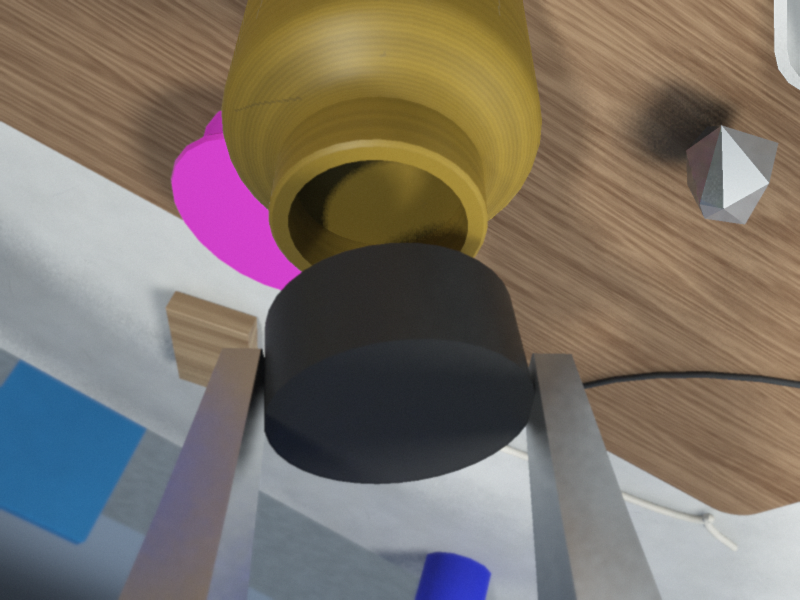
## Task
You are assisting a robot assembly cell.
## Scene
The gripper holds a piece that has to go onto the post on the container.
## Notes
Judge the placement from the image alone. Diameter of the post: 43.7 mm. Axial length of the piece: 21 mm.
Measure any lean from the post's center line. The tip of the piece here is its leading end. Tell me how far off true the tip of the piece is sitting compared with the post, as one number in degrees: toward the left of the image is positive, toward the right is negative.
7°

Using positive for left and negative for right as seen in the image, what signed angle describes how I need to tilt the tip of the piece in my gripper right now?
-7°

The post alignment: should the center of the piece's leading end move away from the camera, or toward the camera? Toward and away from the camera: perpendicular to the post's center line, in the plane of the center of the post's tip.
toward

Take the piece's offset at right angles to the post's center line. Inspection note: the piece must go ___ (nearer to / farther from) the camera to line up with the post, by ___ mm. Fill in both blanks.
Nearer to, 11.6 mm

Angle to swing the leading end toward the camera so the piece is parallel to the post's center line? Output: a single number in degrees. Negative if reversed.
0

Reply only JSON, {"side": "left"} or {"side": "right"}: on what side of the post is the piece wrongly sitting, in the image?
{"side": "right"}

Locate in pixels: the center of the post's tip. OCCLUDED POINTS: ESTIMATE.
[378, 229]

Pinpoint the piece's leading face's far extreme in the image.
[387, 395]

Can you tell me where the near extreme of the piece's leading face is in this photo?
[394, 241]

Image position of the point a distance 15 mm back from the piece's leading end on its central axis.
[397, 391]

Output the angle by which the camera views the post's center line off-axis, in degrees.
45

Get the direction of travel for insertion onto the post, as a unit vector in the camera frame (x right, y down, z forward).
[0.00, -0.77, 0.64]

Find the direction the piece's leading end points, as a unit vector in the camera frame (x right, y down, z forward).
[-0.11, -0.76, 0.64]

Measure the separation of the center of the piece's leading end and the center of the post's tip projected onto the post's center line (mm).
15.7

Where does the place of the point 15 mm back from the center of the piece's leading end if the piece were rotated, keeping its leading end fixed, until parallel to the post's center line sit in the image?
[388, 392]
